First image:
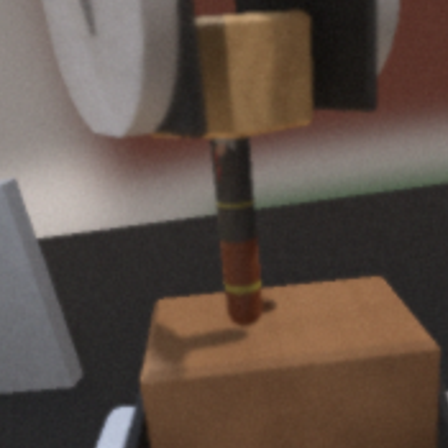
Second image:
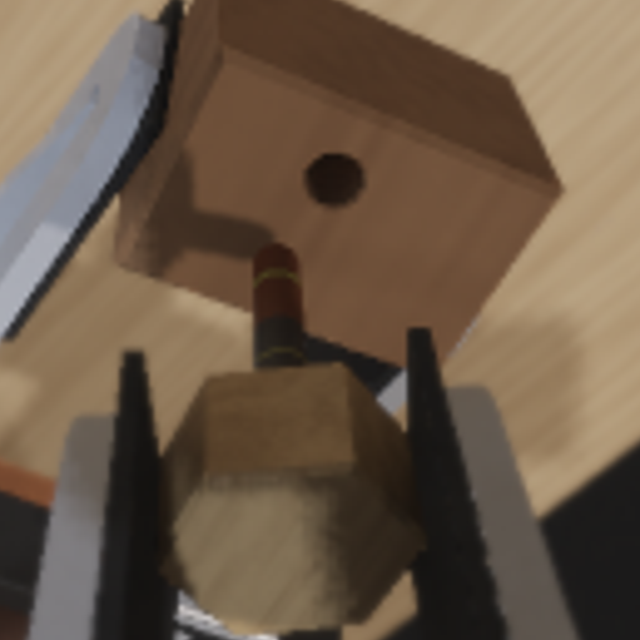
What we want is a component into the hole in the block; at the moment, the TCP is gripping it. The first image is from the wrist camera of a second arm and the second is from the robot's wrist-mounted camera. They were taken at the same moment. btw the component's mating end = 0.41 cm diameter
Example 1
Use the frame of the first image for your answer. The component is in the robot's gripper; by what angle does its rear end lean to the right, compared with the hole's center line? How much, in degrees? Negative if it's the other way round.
0.5

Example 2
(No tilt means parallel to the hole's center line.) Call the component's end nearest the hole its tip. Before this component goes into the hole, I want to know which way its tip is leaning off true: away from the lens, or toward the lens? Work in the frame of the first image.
Away from the lens

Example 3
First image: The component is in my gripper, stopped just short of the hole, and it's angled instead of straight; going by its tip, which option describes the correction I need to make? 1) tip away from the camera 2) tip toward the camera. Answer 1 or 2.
2

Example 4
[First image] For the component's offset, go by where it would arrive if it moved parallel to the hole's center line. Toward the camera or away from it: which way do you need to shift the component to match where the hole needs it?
Away

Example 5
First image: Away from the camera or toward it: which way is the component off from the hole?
toward

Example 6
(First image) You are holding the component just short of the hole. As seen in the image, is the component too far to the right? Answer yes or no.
No

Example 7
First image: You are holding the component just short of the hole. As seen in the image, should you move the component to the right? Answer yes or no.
Yes
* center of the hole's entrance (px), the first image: (255, 306)
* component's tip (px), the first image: (246, 324)
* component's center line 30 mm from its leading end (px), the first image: (221, 47)
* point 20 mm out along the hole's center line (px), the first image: (241, 149)
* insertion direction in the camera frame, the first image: [0.06, 0.91, 0.40]
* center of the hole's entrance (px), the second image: (333, 181)
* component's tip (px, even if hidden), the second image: (275, 253)
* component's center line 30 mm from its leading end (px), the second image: (289, 525)
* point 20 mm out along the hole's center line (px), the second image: (358, 326)
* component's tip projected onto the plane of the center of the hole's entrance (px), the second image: (274, 246)
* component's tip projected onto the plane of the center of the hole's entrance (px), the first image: (247, 332)
